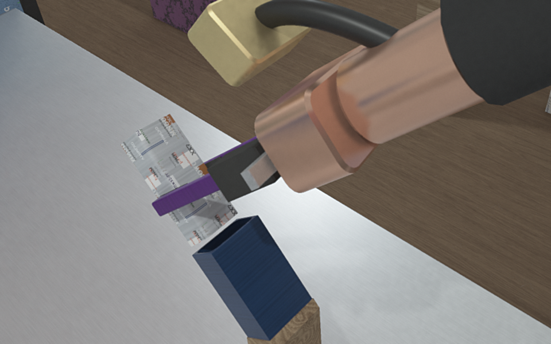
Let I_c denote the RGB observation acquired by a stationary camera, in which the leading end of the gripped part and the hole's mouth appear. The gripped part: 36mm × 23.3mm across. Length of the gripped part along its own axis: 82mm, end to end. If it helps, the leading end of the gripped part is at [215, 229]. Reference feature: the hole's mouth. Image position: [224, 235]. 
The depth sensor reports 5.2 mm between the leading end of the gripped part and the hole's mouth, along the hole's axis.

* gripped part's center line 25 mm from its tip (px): [194, 199]
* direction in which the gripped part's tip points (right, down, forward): [0.56, 0.83, 0.07]
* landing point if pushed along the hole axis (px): [219, 235]
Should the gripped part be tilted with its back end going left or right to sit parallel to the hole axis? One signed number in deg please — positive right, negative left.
1
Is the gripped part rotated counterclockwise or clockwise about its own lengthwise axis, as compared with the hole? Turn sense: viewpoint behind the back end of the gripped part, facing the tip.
counterclockwise
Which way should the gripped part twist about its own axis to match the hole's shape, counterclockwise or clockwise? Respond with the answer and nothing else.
clockwise
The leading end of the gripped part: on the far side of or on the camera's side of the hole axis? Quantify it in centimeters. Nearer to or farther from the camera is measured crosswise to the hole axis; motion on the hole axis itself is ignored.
Unclear from this view: probably between 0.40 cm to the camera's side and 0.90 cm to the far side. I'd look again from closer, or from another side.
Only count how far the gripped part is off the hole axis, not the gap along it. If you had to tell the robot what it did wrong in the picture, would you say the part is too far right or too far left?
I'd say it's too far left.
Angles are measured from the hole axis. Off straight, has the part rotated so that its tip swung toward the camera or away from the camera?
Toward the camera
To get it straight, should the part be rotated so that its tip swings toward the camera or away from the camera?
Away from the camera
